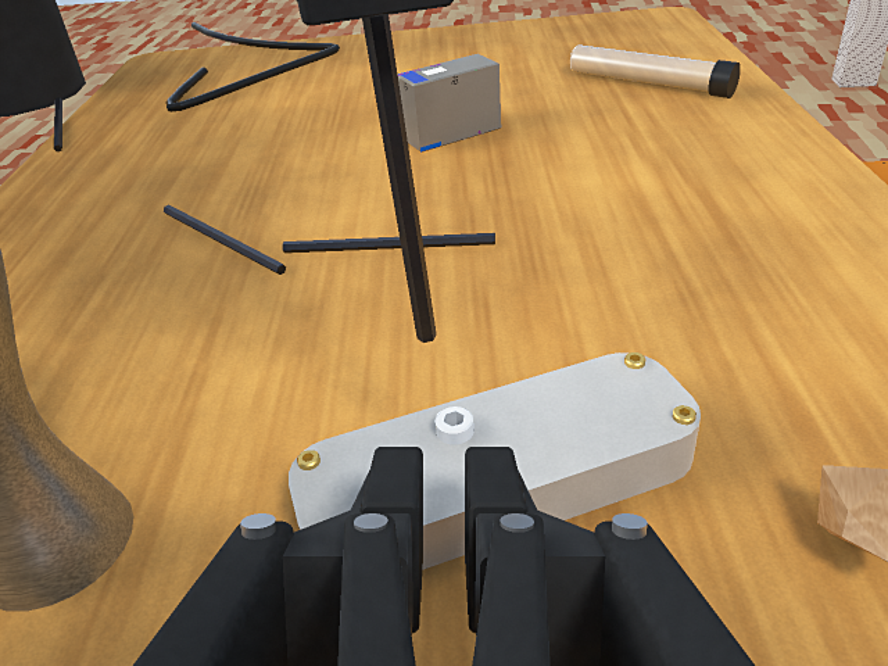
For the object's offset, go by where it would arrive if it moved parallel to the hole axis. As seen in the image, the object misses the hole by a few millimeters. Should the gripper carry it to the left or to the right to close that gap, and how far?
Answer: To the right, 3.9 mm

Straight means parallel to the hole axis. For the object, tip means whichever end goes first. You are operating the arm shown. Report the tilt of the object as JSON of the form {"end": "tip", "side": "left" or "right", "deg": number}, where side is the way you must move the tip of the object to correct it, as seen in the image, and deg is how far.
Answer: {"end": "tip", "side": "left", "deg": 2}
